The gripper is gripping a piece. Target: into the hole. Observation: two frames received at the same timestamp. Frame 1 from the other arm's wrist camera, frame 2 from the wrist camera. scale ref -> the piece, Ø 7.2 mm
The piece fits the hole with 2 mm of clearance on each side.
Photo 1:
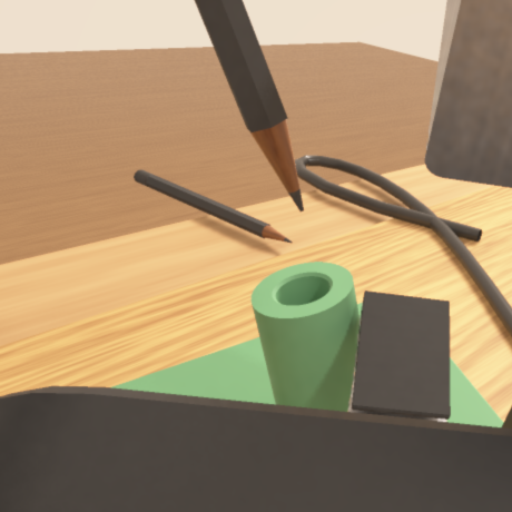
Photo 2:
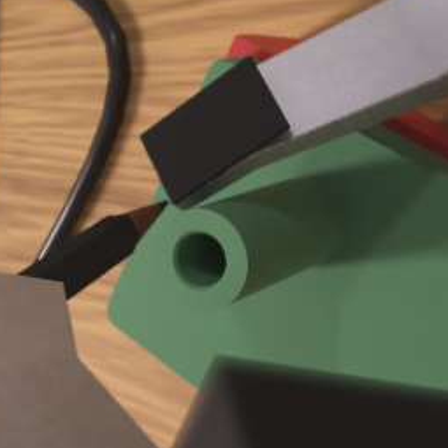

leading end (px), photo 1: [302, 210]
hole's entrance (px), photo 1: [302, 288]
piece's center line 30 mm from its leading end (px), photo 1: [234, 40]
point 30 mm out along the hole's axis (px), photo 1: [275, 153]
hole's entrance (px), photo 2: [199, 260]
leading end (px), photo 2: [167, 202]
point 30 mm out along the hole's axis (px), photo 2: [111, 294]
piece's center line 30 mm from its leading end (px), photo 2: [74, 265]
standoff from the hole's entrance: 25.7 mm
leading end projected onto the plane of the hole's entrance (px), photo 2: [242, 180]
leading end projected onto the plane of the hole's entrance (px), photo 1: [326, 335]
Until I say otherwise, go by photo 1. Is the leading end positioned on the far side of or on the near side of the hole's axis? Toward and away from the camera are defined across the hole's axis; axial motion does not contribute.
near side
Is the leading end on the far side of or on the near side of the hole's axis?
near side
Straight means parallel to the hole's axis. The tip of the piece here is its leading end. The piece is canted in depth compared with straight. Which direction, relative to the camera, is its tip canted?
Toward the camera
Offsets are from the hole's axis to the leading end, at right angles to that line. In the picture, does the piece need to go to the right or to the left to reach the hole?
It needs to go to the left.
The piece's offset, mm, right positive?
2.6 mm
